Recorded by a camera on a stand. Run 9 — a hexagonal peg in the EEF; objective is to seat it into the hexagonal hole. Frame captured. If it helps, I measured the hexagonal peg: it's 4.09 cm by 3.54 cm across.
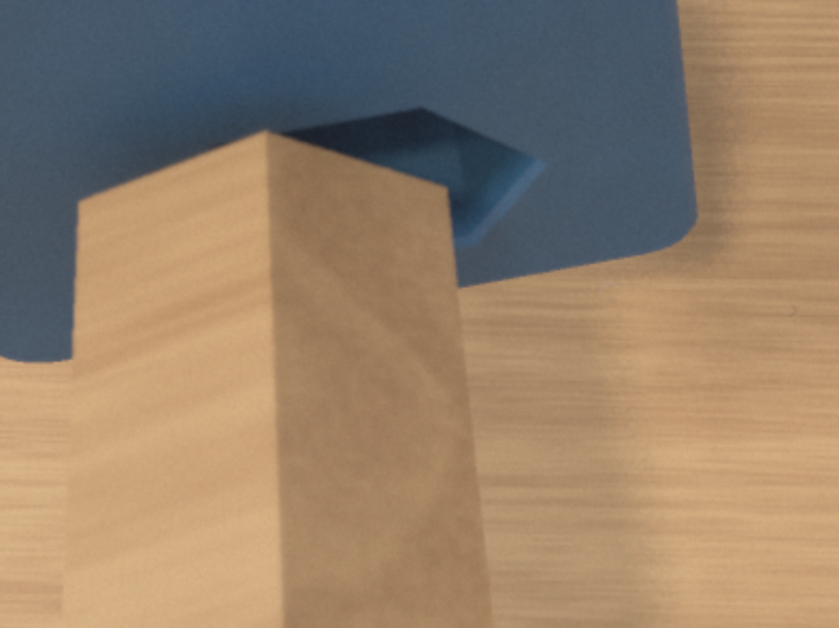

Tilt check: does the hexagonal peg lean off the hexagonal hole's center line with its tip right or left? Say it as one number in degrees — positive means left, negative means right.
-2

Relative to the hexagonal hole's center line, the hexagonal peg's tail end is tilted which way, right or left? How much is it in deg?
left, 2°
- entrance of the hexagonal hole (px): (355,199)

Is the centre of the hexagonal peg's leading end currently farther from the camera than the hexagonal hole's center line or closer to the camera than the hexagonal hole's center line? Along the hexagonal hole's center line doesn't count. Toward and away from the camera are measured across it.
closer

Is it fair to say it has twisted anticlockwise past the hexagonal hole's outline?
Yes
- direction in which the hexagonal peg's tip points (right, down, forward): [-0.16, -0.79, 0.59]
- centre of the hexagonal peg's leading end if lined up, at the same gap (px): (362,265)

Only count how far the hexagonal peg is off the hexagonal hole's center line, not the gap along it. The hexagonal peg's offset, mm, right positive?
-9.6 mm

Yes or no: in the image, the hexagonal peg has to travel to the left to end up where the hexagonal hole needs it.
No

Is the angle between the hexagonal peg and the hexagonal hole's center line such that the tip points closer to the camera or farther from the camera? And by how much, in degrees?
farther, 10°

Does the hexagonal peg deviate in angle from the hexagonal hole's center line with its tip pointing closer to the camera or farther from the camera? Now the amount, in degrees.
farther, 10°
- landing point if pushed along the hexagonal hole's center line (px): (262,173)
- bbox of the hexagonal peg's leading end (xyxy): [95, 137, 431, 333]
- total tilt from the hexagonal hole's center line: 10°
